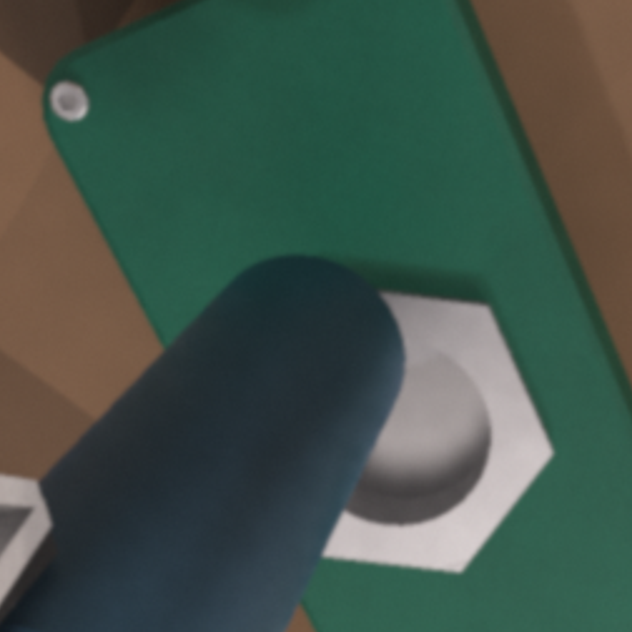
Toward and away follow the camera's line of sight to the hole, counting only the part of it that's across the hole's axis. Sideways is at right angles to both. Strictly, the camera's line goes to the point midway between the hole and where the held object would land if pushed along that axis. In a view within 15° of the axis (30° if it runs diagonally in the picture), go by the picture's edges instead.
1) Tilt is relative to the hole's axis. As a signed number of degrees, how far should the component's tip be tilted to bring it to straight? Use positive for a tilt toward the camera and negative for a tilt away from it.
-4.5°

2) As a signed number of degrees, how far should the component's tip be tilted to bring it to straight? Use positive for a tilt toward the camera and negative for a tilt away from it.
-4.5°

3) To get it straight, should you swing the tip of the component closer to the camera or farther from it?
farther

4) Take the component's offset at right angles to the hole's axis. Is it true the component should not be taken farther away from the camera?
No

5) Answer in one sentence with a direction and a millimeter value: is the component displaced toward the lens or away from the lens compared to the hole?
It is displaced 13.5 mm toward the lens.

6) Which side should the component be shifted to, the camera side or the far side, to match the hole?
The far side, 13.5 mm.

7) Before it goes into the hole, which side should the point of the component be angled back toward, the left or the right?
It should be angled back toward the left.

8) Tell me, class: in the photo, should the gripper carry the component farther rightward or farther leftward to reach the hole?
It should carry it farther rightward.

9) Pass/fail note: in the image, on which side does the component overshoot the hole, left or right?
Left

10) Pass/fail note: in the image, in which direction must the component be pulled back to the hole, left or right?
Right
